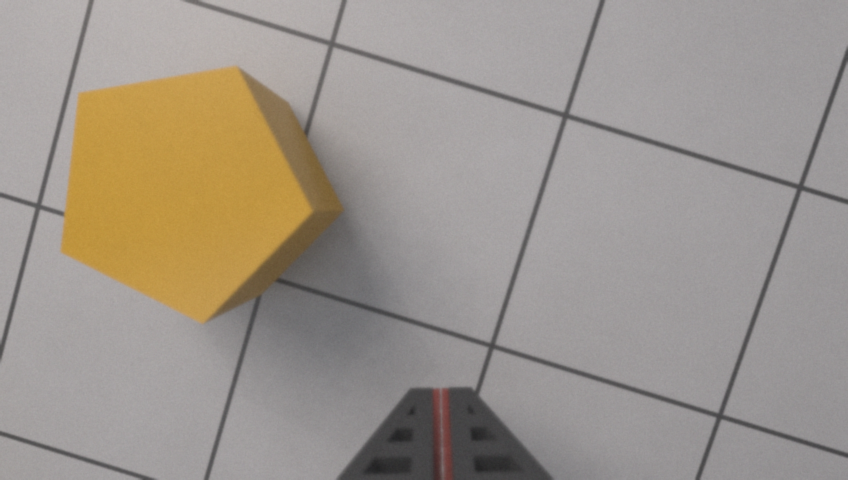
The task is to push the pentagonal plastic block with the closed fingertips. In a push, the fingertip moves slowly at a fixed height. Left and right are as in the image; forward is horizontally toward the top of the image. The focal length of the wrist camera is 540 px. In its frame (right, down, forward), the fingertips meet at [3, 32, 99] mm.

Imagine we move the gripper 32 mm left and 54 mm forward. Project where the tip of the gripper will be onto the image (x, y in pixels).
[261, 119]

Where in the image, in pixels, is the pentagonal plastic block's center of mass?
[215, 192]

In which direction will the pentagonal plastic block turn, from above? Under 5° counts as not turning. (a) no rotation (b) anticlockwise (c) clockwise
b
